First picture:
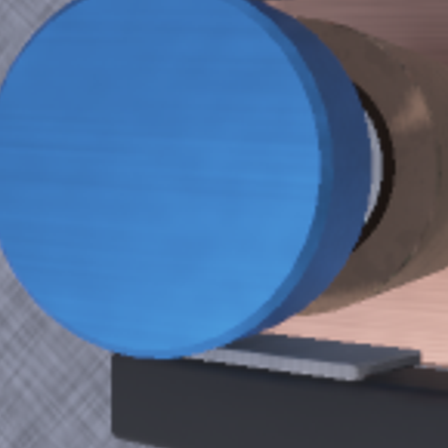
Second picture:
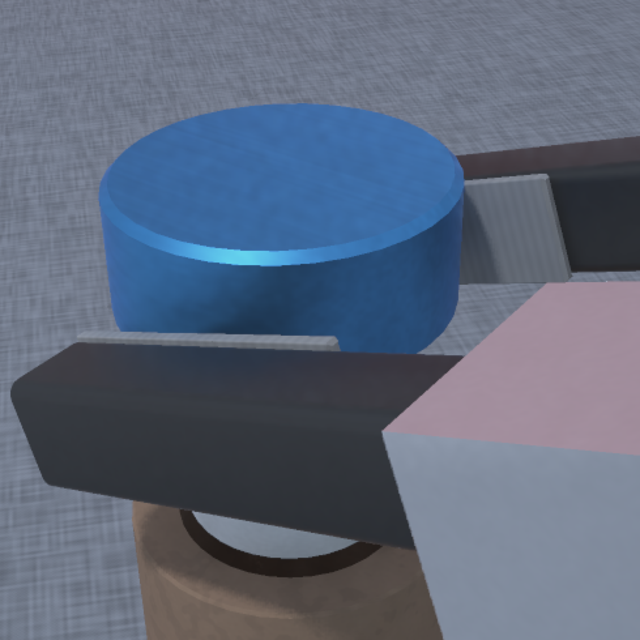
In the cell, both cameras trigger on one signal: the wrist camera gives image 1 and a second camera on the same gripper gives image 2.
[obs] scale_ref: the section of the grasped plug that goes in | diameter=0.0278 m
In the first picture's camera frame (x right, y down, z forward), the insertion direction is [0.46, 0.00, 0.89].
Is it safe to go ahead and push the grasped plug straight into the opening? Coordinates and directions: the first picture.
Yes. It's lined up and straight, so slide it straight in.
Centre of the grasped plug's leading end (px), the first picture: (288, 166)
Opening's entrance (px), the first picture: (292, 166)
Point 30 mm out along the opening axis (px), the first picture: (204, 166)
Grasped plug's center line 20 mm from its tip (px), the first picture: (232, 166)
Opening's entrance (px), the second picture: (290, 498)
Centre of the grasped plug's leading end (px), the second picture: (289, 487)
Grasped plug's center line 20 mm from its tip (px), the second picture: (285, 355)
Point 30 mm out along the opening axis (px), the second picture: (282, 295)
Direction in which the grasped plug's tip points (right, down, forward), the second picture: [0.07, 0.85, 0.52]
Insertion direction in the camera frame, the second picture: [0.07, 0.85, 0.51]
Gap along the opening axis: 1.9 mm
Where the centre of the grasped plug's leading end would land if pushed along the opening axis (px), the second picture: (290, 498)
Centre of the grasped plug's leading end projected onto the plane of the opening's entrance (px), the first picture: (292, 166)
